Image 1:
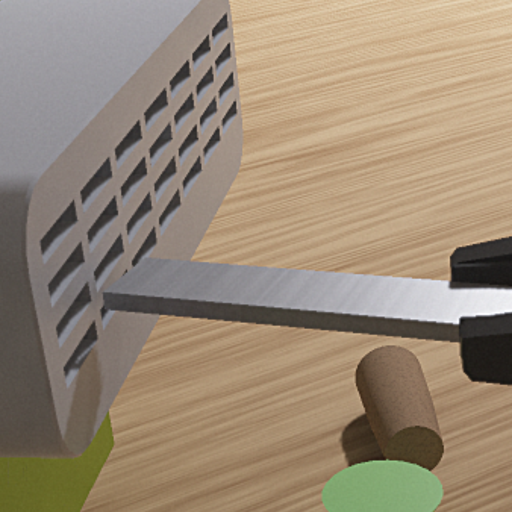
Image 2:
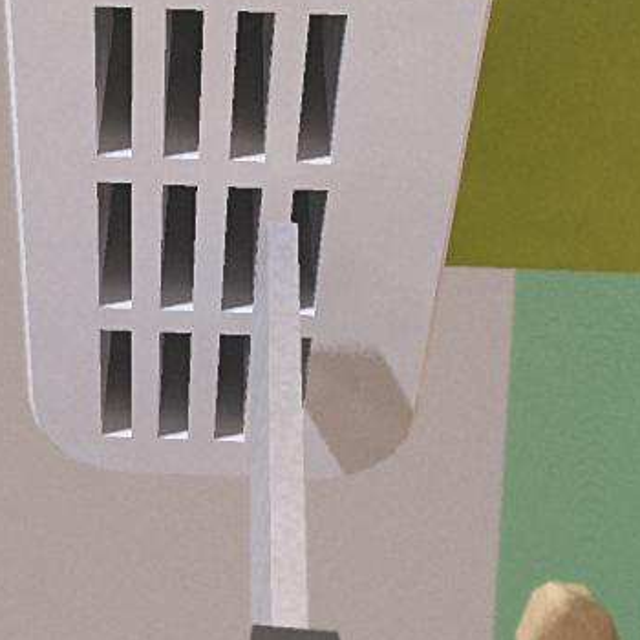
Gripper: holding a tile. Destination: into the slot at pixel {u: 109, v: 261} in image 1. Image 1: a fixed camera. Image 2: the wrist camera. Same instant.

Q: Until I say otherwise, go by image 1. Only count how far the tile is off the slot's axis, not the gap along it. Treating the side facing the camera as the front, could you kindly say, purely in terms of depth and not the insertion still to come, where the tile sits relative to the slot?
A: Behind it
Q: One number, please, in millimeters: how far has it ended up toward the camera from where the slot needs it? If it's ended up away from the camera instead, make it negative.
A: -1 mm
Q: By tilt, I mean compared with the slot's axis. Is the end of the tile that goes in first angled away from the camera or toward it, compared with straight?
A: away
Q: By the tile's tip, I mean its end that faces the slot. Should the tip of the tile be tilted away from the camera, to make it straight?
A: No
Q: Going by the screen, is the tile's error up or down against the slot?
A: The error is down on the screen.
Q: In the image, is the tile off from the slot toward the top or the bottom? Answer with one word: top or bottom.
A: bottom
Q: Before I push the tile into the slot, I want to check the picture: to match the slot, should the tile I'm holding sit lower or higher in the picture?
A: higher
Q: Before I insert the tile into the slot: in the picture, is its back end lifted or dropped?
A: Dropped
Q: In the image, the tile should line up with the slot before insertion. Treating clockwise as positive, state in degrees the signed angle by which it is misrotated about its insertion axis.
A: +3°
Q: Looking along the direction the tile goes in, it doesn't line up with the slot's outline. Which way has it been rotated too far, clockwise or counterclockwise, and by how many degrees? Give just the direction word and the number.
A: clockwise 3
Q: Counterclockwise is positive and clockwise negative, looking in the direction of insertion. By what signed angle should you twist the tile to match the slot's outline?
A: +3°
